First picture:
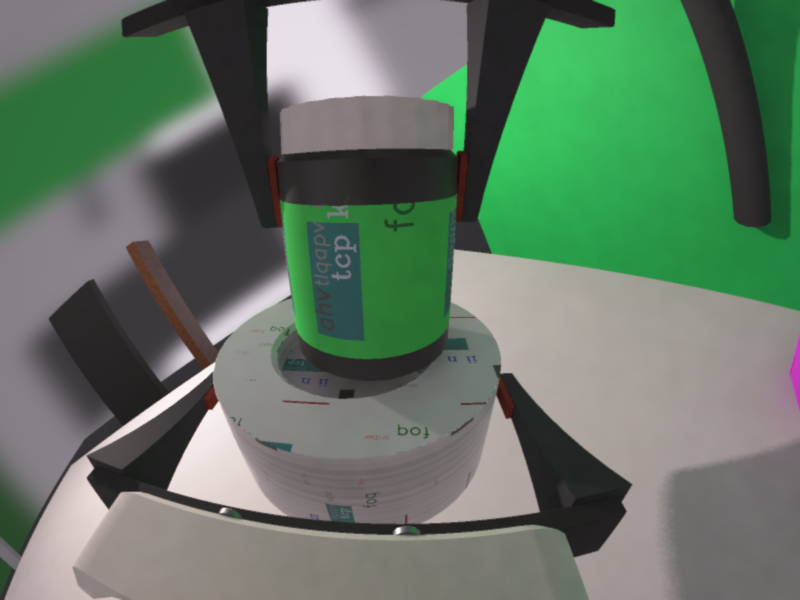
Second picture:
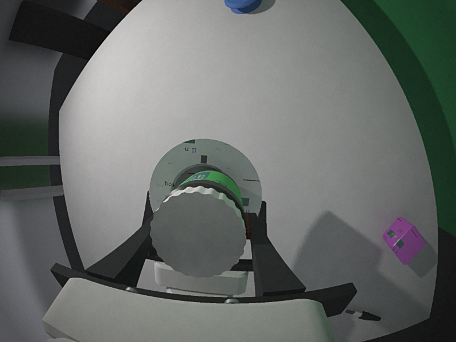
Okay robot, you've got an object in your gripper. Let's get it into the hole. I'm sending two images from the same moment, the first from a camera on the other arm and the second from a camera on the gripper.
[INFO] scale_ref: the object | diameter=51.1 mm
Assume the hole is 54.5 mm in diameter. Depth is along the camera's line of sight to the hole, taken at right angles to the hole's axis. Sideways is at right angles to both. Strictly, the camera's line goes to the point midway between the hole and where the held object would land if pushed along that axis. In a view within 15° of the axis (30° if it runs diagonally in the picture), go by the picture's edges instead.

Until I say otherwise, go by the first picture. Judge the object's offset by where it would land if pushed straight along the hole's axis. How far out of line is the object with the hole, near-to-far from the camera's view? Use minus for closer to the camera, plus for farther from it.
-1.1 mm
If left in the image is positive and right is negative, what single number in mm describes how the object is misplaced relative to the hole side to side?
-7.3 mm
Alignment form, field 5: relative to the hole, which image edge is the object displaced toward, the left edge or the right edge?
Right edge
